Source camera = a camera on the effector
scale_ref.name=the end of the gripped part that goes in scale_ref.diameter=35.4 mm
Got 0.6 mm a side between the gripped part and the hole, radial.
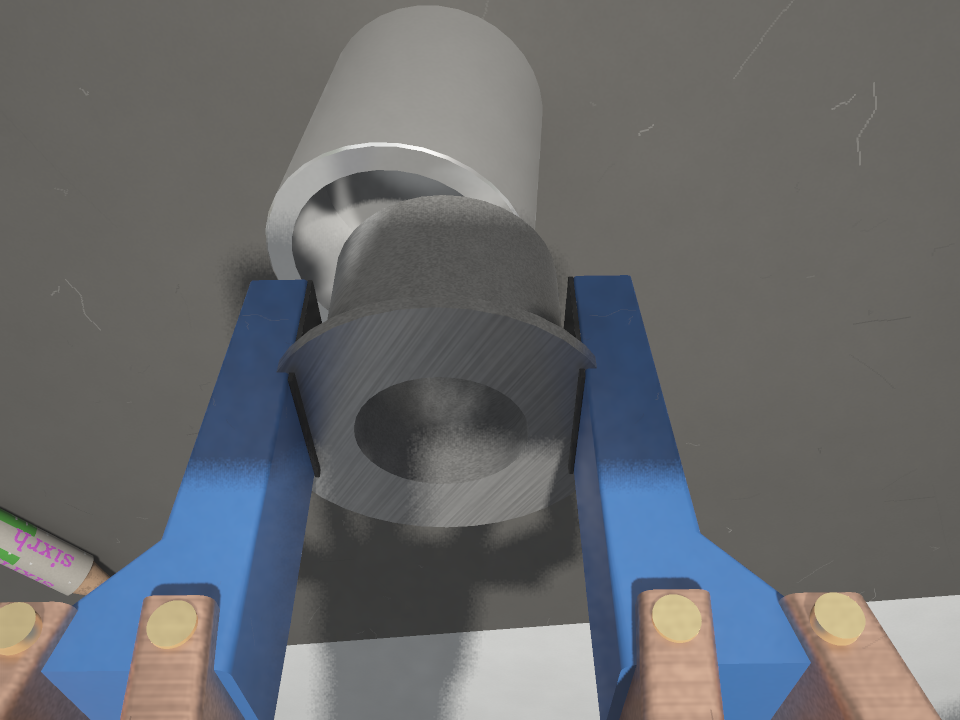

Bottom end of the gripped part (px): (446, 285)
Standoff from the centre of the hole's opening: 8.1 mm

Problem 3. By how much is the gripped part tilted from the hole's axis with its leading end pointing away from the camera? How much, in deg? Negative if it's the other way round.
-1

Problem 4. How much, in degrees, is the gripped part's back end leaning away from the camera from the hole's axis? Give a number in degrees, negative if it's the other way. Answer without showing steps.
1
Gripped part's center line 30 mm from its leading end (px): (441, 434)

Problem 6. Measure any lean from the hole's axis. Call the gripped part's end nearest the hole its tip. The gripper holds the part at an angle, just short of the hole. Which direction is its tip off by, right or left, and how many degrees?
Left, 6 degrees

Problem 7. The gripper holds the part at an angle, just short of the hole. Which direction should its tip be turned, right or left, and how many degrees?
Right, 6 degrees
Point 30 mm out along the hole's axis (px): (366, 392)
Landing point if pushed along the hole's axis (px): (451, 254)
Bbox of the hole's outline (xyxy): [291, 170, 505, 340]

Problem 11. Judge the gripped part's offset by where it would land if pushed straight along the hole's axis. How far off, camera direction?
4.4 mm too close to the camera.
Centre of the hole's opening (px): (398, 263)
